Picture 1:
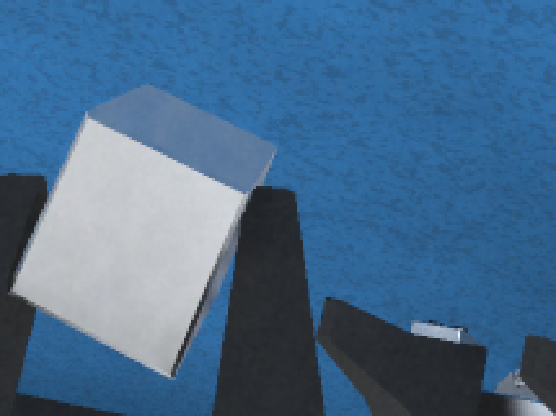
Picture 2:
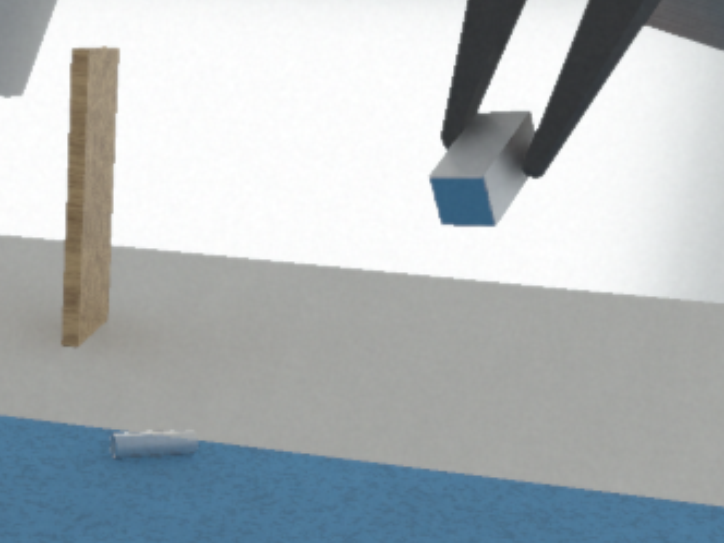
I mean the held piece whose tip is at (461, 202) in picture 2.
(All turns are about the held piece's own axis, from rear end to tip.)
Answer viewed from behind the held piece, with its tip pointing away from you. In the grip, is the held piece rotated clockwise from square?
yes
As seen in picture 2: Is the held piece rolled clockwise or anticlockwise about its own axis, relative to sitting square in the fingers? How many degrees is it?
21.6 degrees anticlockwise
